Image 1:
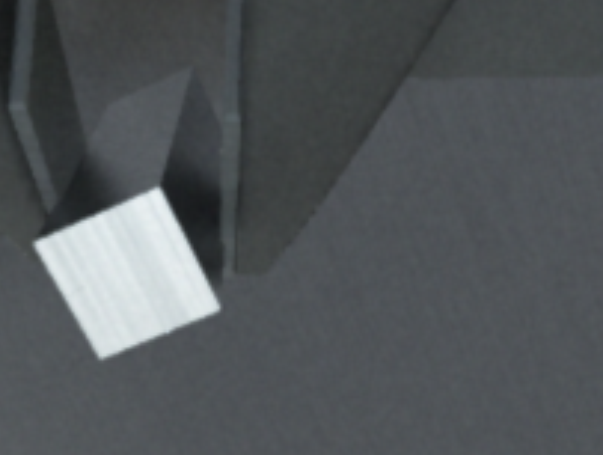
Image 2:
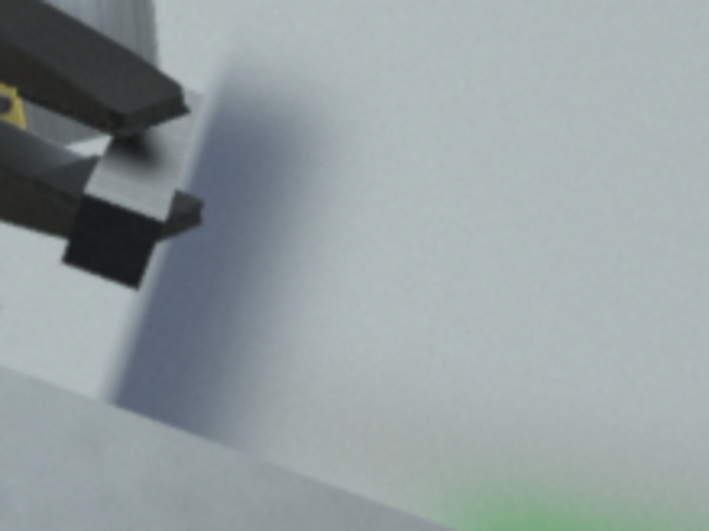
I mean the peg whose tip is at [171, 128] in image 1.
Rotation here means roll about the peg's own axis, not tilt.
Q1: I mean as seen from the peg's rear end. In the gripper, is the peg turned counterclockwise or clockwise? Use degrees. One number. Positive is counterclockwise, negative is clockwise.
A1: +27

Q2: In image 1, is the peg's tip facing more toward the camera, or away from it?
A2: away
